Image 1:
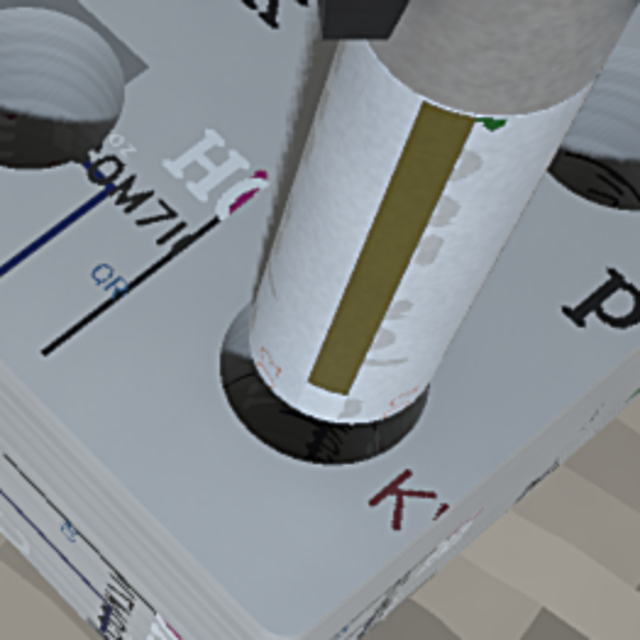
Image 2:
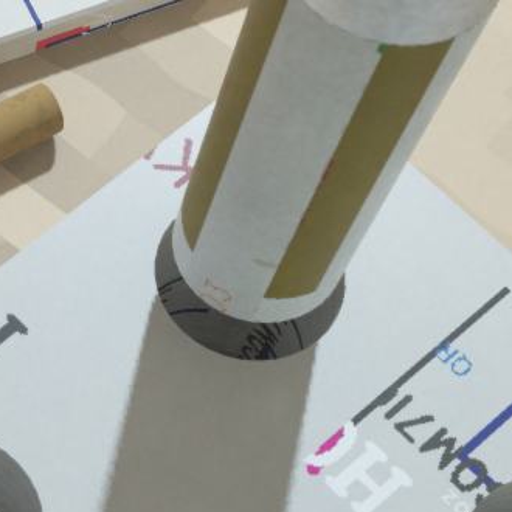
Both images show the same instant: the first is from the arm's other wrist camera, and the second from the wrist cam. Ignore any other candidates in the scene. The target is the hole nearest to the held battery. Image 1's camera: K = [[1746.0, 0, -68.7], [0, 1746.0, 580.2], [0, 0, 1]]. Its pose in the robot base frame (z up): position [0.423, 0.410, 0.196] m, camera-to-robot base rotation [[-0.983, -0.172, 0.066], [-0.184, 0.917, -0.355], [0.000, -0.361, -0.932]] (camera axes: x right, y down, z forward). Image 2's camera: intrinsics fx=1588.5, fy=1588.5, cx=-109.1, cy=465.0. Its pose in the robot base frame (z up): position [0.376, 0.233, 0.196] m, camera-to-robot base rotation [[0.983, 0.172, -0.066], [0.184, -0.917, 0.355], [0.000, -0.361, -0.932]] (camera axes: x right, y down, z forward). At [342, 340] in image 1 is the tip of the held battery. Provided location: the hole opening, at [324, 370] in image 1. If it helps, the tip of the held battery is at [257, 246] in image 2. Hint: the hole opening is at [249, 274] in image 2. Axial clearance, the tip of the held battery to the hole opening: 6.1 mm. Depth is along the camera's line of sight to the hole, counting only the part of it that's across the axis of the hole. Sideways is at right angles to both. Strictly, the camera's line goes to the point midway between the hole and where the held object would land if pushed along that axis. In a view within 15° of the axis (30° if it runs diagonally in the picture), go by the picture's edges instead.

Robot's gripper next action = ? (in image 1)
It's lined up and straight, so guide it straight in.
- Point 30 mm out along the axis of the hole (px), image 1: [399, 201]
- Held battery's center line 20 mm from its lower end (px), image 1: [391, 226]
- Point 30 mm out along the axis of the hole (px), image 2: [318, 120]
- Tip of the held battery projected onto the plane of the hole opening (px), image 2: [245, 274]
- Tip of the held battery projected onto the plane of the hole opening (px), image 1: [329, 370]
